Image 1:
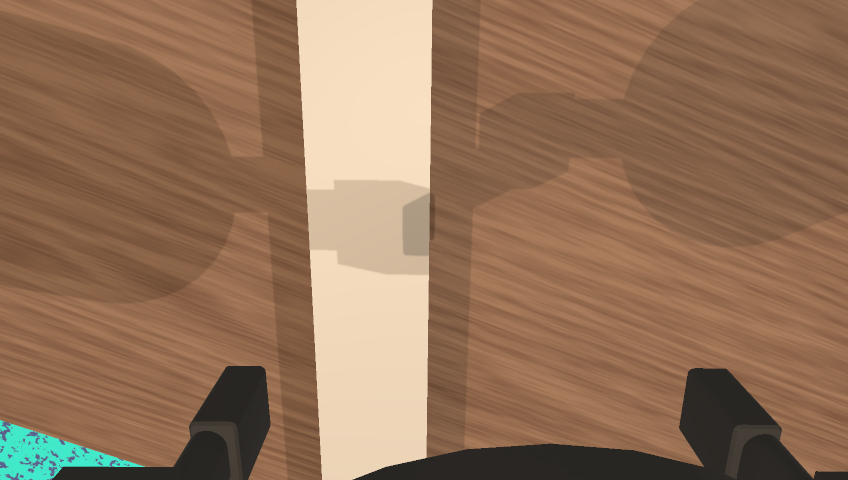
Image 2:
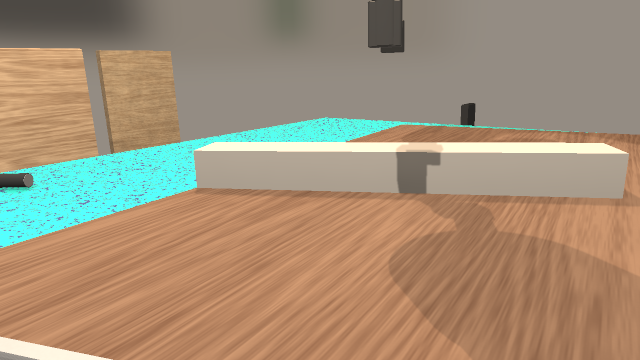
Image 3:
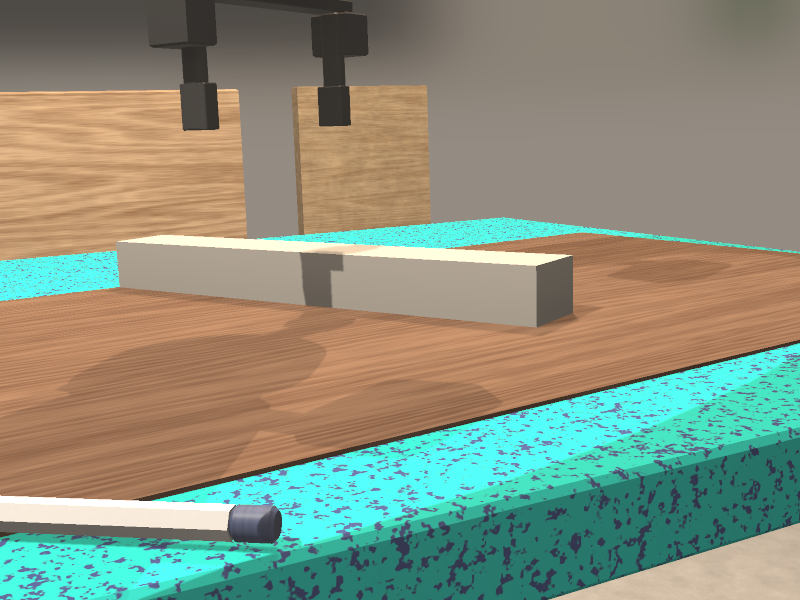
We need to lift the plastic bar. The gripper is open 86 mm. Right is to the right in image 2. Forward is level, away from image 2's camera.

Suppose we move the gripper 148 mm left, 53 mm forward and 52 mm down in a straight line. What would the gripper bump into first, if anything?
Nothing
